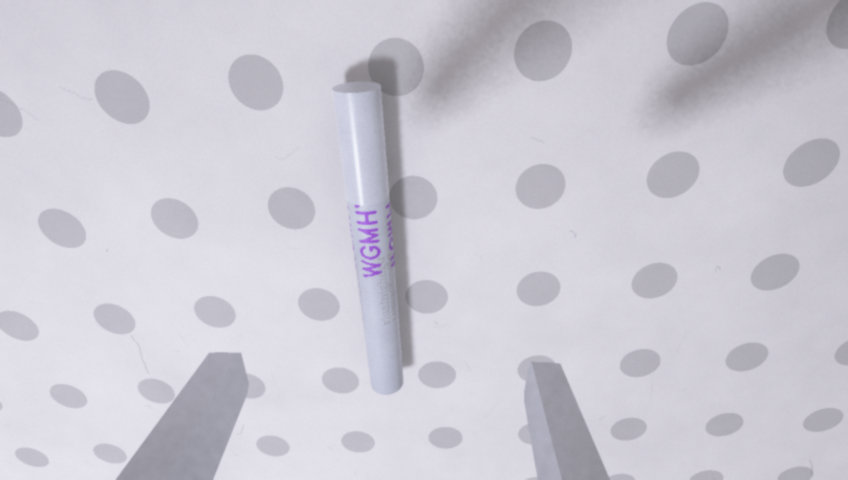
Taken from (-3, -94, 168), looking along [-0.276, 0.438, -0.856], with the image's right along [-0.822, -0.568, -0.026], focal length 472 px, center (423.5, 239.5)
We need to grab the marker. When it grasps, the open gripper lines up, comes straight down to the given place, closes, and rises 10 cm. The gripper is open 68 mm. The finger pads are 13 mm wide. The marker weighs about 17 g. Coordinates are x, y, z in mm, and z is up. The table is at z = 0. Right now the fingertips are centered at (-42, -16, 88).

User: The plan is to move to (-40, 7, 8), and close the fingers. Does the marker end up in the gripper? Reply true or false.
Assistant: true
